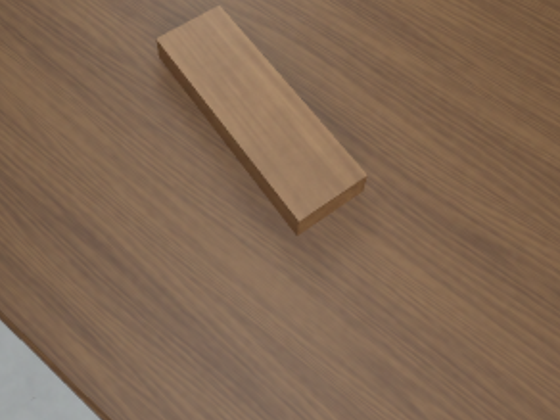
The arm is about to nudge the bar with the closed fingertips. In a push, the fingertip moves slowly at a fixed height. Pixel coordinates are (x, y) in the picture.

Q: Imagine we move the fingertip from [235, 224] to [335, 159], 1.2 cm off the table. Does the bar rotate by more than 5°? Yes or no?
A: Yes
